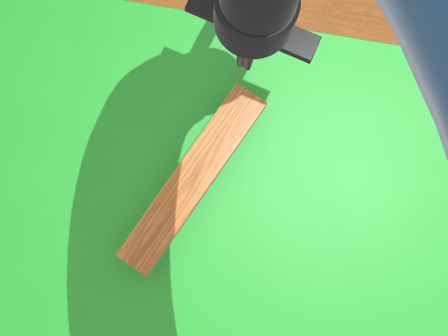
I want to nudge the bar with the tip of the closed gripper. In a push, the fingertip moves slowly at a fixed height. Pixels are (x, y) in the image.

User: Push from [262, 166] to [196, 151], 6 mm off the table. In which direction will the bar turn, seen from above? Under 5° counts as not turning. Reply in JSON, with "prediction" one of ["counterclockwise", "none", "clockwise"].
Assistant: {"prediction": "counterclockwise"}
